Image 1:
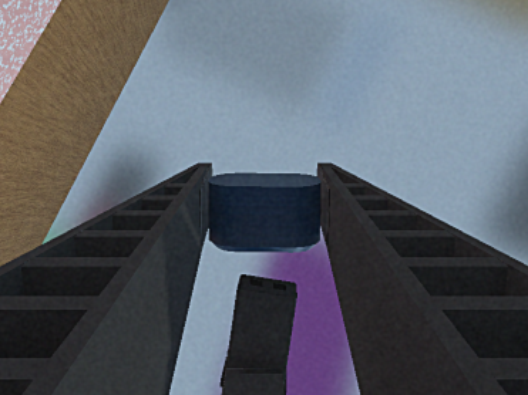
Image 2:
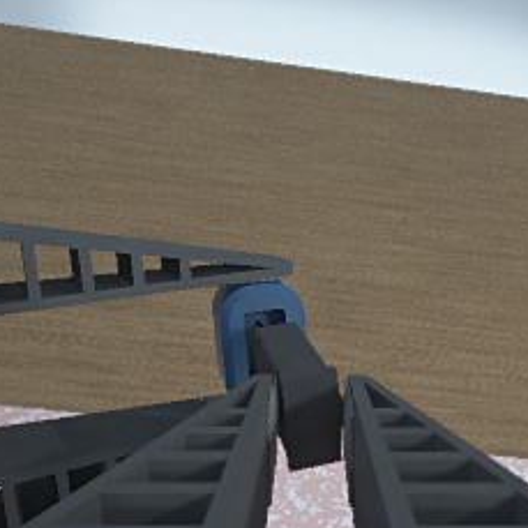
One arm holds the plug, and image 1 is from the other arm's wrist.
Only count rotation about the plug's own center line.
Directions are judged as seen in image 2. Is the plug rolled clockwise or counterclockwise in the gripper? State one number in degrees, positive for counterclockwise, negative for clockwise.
4

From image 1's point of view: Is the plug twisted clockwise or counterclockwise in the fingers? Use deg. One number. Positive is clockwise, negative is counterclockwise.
4
